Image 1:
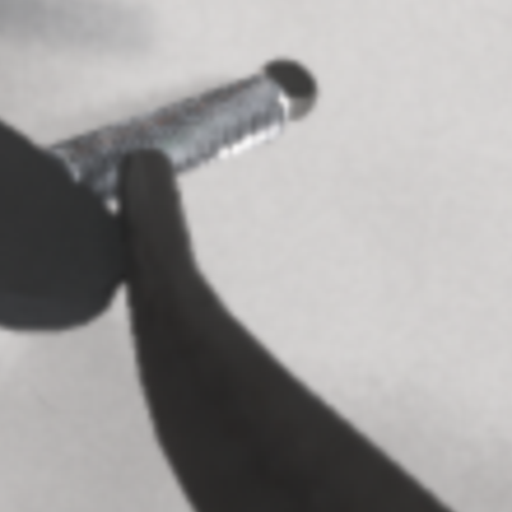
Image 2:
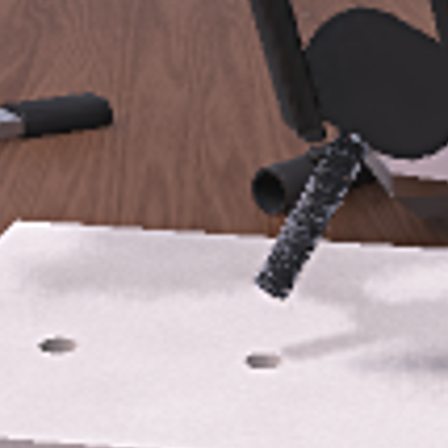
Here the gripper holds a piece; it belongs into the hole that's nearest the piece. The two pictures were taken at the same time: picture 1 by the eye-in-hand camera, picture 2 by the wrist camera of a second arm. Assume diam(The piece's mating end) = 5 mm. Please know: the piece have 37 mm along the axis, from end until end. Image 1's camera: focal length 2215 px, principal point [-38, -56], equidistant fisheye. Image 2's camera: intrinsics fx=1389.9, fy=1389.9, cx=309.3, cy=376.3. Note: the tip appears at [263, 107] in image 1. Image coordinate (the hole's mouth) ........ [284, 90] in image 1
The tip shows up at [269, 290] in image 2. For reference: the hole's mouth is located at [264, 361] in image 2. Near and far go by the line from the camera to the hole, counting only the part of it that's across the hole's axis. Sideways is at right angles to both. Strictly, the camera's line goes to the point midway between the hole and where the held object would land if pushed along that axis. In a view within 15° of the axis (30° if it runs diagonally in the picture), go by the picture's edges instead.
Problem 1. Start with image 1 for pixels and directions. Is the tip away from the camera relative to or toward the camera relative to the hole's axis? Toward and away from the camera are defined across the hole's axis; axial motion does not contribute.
Toward

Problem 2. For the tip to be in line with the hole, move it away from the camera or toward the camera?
Away

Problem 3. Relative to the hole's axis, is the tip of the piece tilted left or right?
Right

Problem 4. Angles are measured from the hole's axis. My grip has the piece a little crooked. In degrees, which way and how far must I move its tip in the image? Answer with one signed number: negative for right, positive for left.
26°
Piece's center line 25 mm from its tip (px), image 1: [23, 194]
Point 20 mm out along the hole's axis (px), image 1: [237, 184]
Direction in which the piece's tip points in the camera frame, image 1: [0.71, -0.17, 0.69]
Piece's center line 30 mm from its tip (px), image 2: [388, 78]
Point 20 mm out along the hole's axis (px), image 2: [266, 213]
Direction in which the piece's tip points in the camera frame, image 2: [-0.49, 0.83, 0.27]
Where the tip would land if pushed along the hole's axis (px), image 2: [267, 368]
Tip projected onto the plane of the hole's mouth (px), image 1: [286, 61]

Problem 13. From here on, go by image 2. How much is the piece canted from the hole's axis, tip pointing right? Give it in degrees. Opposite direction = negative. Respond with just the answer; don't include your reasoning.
-27

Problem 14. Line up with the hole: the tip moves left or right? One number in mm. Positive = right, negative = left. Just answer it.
-0.5

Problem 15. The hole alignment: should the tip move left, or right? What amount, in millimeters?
Left, 0.5 mm
